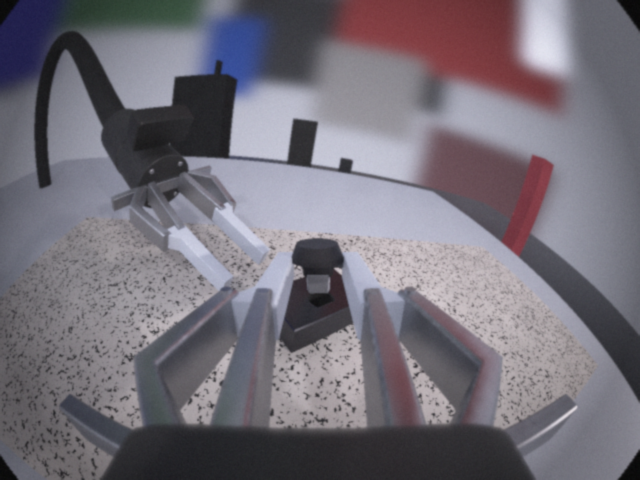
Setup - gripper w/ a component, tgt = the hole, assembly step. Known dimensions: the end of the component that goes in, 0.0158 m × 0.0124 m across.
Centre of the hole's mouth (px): [321, 298]
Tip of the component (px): [318, 287]
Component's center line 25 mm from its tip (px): [317, 269]
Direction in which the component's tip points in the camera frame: [0.02, 0.62, 0.78]
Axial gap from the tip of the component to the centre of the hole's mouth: 5.3 mm
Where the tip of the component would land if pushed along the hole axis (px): [317, 293]
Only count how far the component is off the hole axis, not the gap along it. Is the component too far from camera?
Yes
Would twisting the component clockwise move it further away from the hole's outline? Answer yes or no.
Yes
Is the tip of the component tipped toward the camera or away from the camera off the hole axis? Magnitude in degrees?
25.1 deg away
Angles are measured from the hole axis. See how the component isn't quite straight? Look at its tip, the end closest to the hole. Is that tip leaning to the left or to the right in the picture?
Right
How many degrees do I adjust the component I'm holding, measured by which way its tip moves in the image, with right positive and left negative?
-5.8°
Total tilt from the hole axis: 25.7 deg
